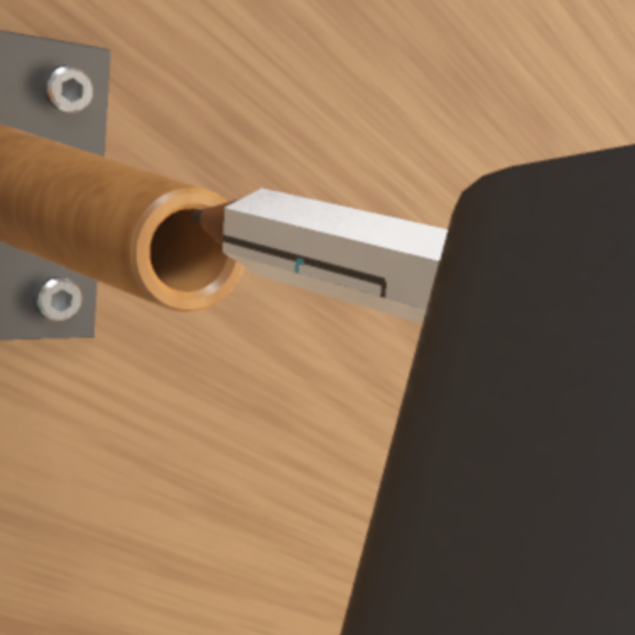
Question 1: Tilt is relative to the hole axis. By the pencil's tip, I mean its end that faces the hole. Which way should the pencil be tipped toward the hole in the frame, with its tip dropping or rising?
rising
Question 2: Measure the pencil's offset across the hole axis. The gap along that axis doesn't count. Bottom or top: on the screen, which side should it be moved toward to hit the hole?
bottom
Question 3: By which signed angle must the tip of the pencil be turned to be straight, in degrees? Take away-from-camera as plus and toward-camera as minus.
-5°
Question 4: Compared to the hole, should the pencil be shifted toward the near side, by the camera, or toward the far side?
Toward the far side, 7 mm.
